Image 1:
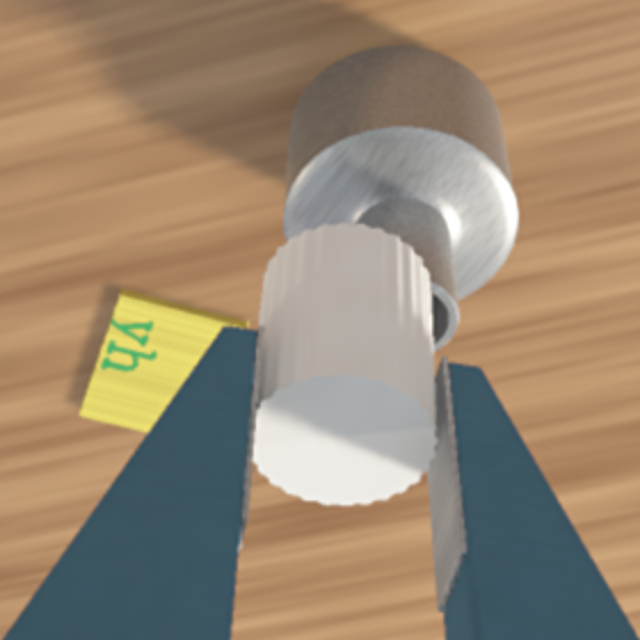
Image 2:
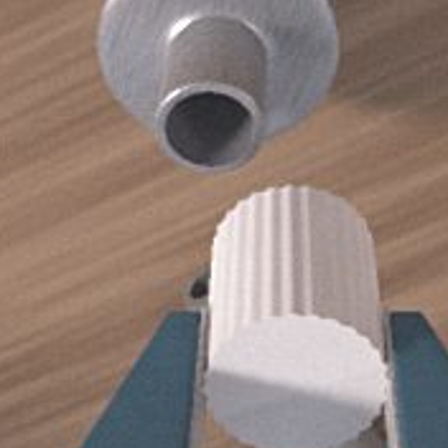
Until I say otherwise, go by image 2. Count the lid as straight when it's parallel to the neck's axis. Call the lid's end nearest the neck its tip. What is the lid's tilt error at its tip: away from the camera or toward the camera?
The tip is off by 2° away from the camera.

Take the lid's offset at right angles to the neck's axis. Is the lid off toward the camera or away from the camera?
away from the camera

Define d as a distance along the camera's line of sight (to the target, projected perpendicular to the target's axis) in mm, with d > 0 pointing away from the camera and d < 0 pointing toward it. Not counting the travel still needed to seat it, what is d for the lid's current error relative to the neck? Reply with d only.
11.9

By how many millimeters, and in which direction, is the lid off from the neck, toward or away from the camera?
11.9 mm away from the camera

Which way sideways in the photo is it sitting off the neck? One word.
right

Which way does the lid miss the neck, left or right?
right
